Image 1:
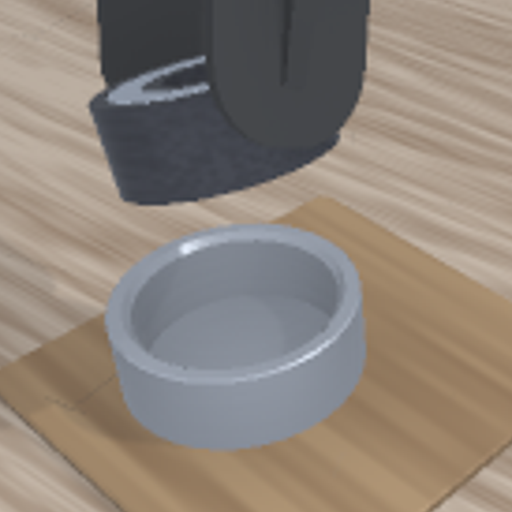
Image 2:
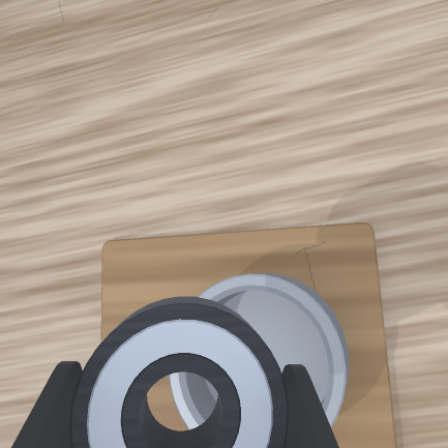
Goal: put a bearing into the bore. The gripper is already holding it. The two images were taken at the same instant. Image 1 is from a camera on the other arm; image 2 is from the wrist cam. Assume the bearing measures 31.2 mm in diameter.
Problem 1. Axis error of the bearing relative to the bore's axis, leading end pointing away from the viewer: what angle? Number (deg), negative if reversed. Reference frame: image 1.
-18
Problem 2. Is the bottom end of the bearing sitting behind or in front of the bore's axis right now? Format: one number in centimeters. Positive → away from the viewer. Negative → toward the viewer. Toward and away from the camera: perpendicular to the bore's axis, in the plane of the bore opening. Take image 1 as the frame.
-0.53
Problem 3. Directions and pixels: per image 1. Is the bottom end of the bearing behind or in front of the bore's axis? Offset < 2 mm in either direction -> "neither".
in front
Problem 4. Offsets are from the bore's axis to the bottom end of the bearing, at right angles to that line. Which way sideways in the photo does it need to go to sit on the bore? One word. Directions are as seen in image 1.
left
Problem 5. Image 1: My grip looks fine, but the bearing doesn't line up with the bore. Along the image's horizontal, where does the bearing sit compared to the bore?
To the right of it.
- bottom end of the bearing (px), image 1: (231, 161)
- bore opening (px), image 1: (235, 294)
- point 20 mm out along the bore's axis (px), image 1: (218, 190)
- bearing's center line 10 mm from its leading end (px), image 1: (210, 94)
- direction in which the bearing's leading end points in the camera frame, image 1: [0.19, 0.92, 0.34]
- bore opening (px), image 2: (253, 367)
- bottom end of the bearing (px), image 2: (182, 392)
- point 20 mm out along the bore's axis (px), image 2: (229, 387)
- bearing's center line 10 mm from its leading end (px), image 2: (182, 409)
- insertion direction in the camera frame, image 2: [0.23, 0.21, 0.95]
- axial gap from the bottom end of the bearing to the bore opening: 2.80 cm
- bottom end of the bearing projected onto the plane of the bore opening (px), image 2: (227, 363)
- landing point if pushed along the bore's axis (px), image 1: (254, 313)
